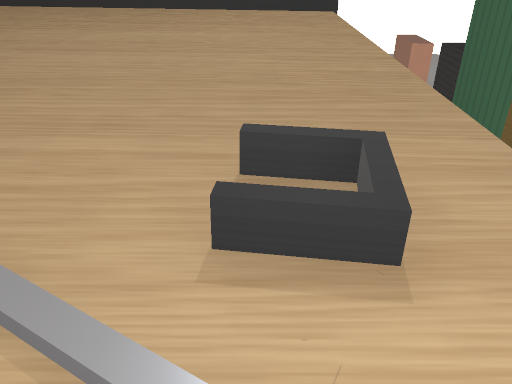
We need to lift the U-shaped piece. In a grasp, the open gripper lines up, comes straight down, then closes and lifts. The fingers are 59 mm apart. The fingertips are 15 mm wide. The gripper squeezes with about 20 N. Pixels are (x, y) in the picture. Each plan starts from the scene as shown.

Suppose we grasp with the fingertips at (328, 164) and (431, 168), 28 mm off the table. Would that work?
Yes.

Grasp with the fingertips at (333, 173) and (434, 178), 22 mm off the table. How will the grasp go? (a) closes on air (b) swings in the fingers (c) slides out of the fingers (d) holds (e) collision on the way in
d

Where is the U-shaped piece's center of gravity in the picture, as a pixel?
(327, 184)

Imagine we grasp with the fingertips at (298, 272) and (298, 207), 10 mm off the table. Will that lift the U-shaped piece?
Yes

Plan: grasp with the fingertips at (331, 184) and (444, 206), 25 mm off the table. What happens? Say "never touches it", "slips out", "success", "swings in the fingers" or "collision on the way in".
success

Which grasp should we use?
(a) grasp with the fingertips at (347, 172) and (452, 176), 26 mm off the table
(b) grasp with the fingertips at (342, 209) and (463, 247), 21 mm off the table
(a)

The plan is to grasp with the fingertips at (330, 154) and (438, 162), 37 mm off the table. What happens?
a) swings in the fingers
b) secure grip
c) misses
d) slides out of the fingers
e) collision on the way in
c

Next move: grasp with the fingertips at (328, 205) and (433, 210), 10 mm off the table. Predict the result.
It's held firmly, and lifts cleanly.
